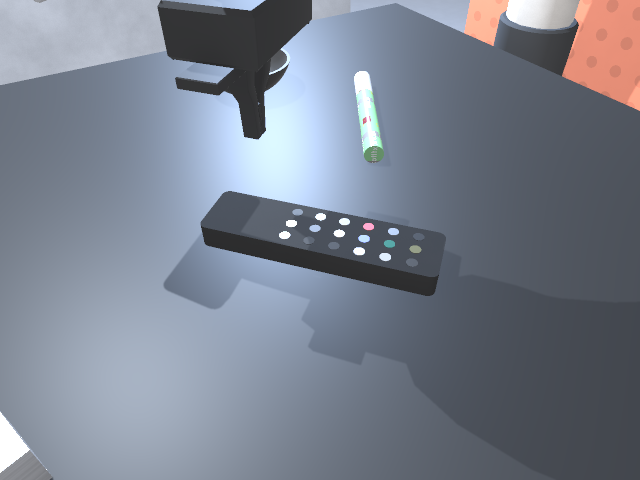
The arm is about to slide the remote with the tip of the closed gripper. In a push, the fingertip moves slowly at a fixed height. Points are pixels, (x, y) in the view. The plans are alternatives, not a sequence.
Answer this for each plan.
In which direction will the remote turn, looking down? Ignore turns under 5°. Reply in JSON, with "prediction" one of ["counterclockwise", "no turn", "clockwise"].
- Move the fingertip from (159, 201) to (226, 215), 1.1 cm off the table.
{"prediction": "no turn"}
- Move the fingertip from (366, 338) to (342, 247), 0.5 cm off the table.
{"prediction": "counterclockwise"}
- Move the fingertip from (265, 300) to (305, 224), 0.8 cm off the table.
{"prediction": "clockwise"}
